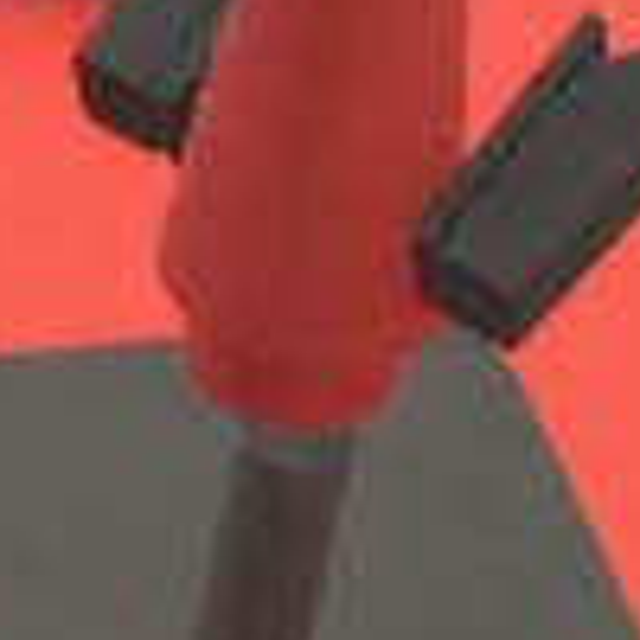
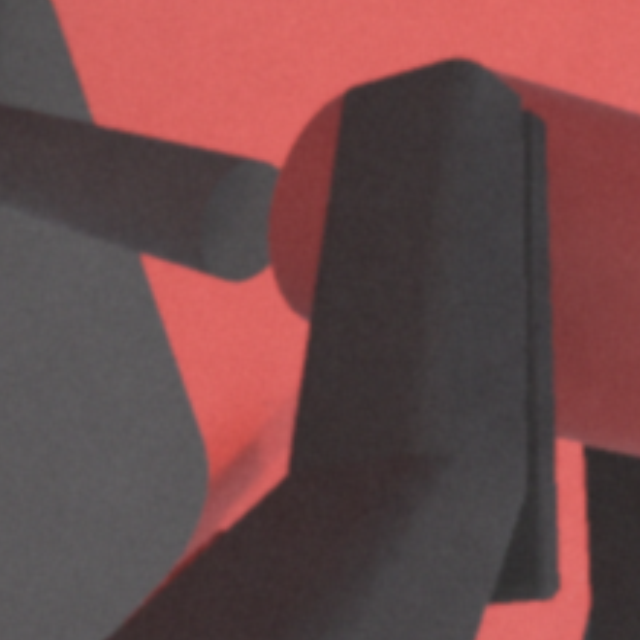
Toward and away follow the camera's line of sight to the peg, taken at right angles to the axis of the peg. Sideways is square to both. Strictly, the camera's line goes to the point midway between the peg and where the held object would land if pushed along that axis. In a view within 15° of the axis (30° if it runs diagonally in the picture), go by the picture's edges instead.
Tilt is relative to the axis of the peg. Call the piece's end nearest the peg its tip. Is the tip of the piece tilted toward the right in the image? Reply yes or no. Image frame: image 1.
yes

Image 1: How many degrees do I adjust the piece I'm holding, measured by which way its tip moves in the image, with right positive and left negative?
-2.2°

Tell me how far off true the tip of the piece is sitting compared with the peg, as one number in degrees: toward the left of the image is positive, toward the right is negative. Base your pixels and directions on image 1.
-2.2°

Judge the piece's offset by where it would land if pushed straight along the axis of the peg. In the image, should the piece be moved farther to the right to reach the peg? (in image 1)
Yes

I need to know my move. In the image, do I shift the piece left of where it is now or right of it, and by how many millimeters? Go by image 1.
Right of it, 2.1 mm

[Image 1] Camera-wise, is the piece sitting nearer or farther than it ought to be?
nearer

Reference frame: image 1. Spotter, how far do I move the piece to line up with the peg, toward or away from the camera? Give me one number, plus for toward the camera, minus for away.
-2.8 mm

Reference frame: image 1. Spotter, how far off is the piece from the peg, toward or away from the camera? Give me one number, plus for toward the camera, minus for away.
+2.8 mm

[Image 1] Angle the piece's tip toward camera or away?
away

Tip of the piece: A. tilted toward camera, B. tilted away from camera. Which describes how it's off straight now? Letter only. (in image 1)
A
